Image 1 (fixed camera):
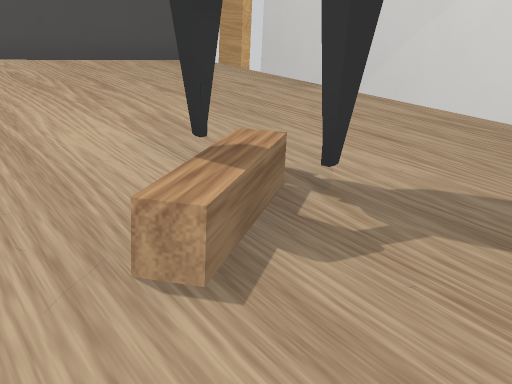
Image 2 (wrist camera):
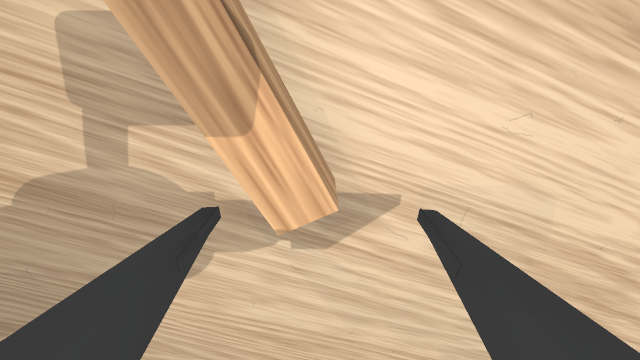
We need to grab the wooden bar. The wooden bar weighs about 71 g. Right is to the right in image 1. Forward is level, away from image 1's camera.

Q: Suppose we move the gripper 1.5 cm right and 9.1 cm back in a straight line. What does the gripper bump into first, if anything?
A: The wooden bar
